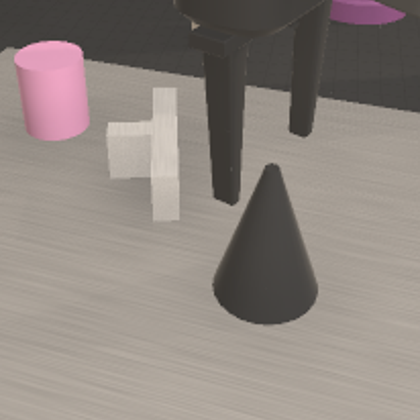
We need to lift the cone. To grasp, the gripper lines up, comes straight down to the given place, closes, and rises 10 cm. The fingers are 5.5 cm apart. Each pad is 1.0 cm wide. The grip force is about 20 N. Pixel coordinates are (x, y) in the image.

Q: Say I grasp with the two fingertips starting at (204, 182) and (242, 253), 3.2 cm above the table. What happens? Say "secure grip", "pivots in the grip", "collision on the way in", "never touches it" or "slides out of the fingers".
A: collision on the way in
